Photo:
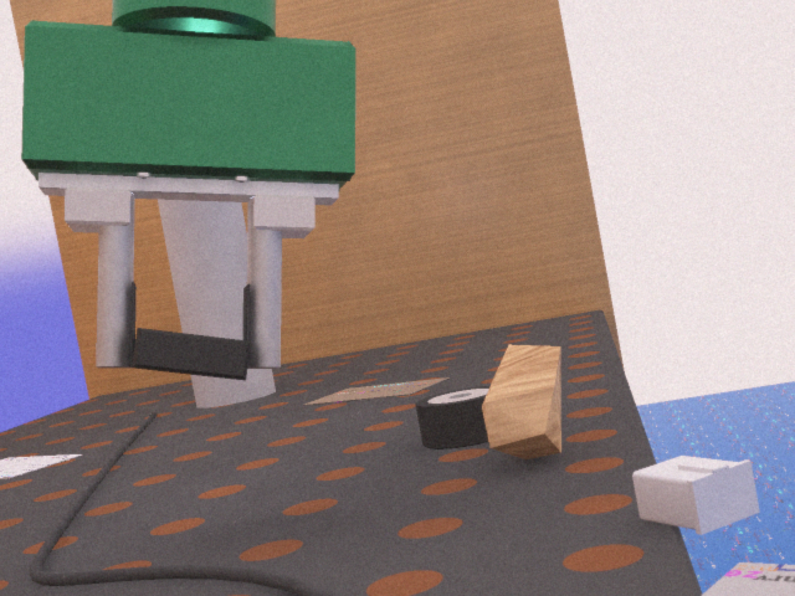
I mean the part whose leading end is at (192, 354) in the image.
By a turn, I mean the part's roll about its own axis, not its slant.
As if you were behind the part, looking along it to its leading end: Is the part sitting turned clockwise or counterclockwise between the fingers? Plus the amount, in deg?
counterclockwise, 6°
